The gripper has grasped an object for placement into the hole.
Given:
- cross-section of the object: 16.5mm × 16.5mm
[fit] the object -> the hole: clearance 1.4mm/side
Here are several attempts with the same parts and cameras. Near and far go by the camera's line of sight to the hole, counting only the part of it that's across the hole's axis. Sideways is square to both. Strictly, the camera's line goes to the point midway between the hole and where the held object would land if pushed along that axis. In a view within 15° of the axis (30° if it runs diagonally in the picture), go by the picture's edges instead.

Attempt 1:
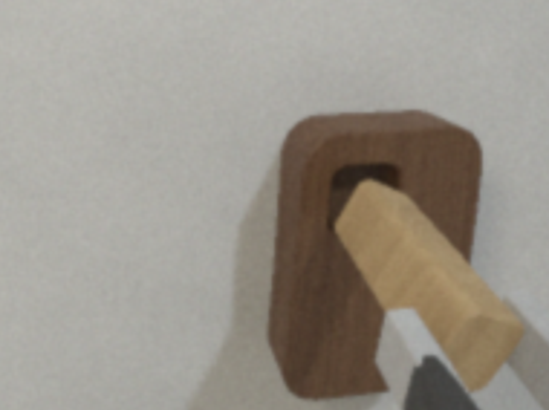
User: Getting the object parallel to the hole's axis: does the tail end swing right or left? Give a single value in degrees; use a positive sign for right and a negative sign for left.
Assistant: 0
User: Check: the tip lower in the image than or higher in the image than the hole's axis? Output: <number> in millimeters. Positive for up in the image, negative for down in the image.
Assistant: -2.1
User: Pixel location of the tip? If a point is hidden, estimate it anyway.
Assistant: x=371, y=214

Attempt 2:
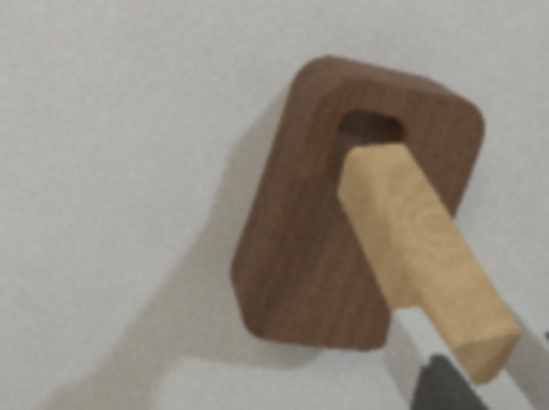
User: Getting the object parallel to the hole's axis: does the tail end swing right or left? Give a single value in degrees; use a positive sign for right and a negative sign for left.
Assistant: -2
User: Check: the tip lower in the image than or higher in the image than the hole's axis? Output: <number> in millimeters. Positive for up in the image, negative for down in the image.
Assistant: -1.6
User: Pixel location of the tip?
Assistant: x=371, y=171

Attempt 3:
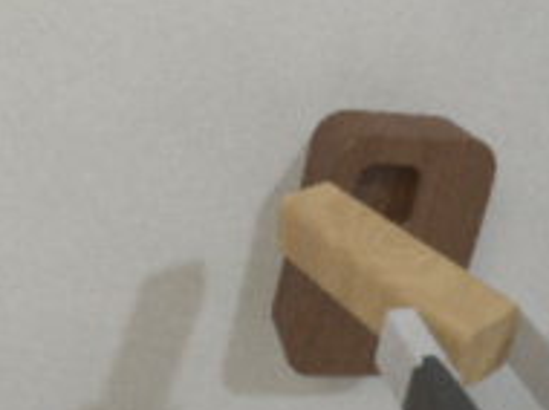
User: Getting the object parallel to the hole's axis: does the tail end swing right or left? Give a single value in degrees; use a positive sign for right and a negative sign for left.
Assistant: -20
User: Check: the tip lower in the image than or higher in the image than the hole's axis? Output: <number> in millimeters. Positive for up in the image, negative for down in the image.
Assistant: 4.8
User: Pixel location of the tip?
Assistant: x=304, y=216

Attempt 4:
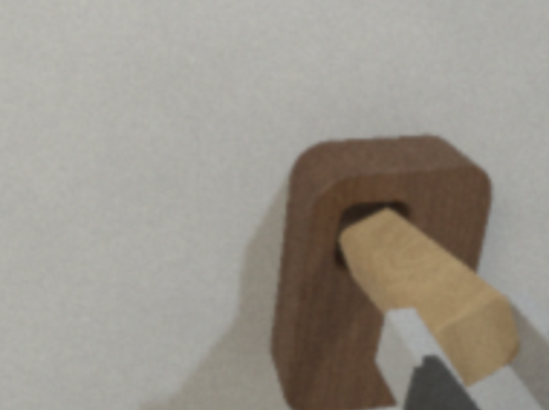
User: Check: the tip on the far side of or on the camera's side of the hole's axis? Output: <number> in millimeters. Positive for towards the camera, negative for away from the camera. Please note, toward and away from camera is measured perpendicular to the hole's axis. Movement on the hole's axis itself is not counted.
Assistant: -1.4
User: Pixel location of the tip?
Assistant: x=374, y=245

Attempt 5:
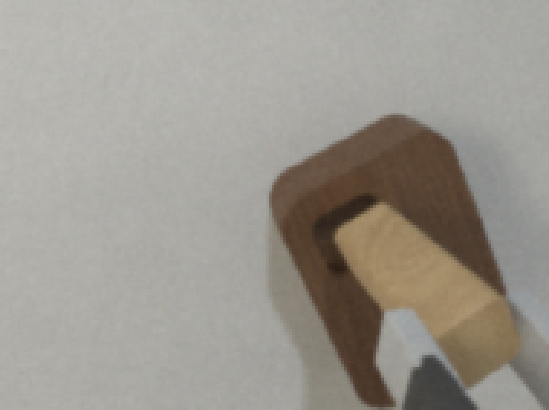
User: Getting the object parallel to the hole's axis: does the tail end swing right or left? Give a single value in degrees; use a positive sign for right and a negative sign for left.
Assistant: -3
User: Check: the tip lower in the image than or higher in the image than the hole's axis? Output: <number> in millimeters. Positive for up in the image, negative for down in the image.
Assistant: 2.3
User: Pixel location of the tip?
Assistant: x=371, y=240

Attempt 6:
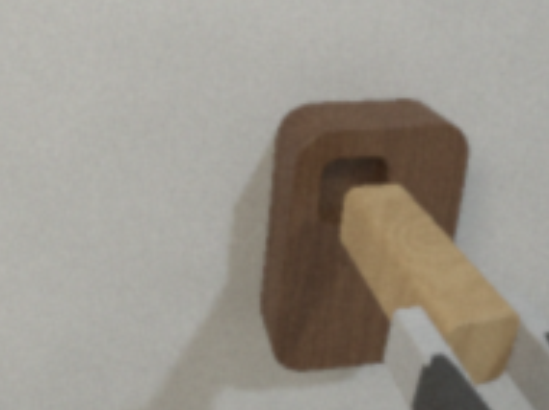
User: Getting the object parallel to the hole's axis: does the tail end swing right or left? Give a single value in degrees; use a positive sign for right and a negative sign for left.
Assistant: 0
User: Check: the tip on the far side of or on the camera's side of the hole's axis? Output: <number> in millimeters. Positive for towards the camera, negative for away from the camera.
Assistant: 0.0
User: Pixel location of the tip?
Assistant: x=371, y=214

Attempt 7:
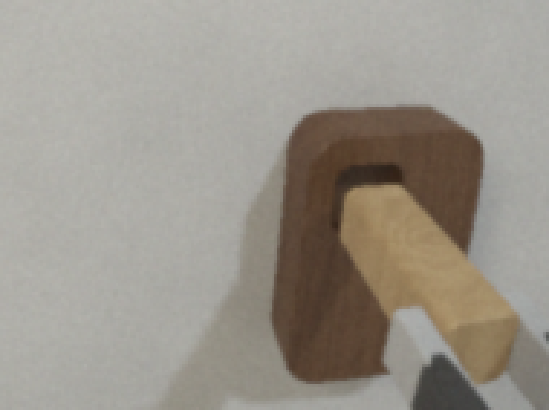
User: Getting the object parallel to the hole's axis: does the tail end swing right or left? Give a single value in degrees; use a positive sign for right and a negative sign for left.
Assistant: 1
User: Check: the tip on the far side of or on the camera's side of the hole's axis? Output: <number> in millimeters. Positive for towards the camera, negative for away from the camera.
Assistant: 2.1
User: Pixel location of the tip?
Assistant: x=371, y=214

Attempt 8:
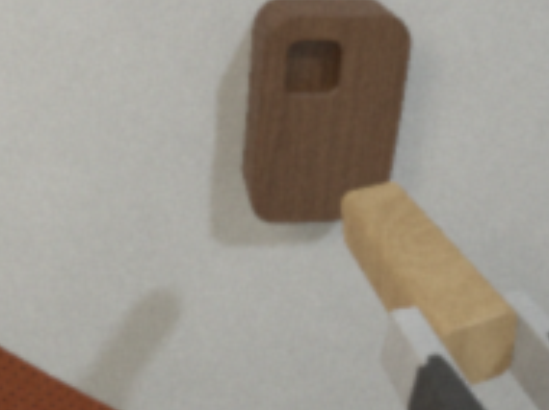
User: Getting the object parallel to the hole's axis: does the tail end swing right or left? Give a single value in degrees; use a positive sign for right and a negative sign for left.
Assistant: -1
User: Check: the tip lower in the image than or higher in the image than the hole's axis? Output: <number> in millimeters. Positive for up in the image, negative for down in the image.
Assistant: -13.4
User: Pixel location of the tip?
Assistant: x=371, y=214
